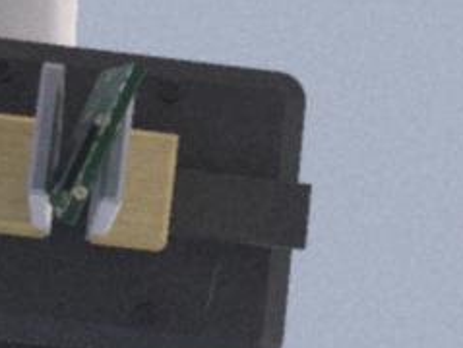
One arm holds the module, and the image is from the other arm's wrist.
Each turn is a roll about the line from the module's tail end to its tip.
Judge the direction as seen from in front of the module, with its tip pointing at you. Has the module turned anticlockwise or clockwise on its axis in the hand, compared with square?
Clockwise
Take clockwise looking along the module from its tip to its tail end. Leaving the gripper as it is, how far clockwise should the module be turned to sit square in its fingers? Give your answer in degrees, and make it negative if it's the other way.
-18.2
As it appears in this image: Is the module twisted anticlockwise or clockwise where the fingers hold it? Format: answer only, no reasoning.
Clockwise
